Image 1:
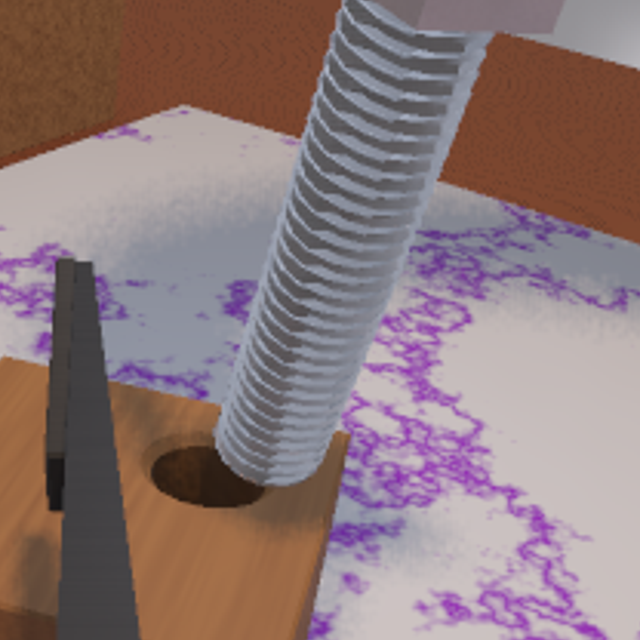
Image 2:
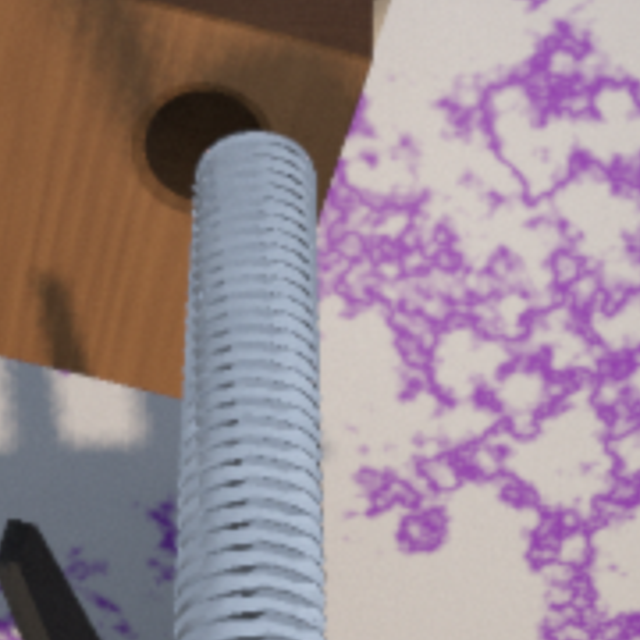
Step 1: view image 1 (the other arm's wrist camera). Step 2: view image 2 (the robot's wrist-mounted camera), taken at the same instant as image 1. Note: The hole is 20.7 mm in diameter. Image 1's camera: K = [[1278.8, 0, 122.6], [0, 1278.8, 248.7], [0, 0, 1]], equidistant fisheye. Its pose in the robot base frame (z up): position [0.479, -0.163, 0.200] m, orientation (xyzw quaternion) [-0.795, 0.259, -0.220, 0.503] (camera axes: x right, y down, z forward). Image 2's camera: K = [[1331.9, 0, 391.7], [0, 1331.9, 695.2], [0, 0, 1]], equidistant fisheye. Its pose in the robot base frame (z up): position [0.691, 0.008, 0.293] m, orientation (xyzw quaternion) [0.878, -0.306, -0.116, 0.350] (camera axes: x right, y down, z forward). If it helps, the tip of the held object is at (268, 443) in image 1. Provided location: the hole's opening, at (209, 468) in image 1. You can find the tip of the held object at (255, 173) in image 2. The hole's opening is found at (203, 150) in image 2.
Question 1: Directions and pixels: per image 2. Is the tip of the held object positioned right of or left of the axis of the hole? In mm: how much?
9.5 mm right
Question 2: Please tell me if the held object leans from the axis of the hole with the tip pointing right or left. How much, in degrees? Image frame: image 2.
9° left
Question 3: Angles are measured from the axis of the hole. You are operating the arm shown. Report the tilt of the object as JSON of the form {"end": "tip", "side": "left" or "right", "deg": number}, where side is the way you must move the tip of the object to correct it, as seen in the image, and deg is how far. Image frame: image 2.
{"end": "tip", "side": "right", "deg": 9}
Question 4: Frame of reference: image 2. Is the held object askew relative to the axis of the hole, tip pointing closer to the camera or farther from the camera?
Closer
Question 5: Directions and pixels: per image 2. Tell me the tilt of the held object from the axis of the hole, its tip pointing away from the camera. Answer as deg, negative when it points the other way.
-19
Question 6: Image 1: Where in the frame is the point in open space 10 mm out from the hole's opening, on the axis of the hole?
(216, 420)
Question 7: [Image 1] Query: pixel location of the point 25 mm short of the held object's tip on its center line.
(302, 350)
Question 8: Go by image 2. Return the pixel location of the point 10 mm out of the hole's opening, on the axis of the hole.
(196, 171)
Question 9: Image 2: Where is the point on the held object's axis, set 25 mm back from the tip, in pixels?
(253, 281)
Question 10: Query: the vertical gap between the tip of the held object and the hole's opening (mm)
6.9
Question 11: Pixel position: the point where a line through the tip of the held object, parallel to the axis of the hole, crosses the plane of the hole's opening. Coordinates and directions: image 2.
(259, 159)
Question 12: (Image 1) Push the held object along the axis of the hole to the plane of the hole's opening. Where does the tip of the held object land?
(263, 476)
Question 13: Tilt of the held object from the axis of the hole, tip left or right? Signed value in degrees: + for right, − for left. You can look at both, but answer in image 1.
-6
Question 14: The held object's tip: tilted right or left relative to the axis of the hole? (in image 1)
Left
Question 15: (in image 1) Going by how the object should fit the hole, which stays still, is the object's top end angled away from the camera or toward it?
The top end is angled 20 degrees toward the camera.
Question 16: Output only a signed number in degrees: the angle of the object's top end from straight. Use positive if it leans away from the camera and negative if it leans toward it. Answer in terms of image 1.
-20
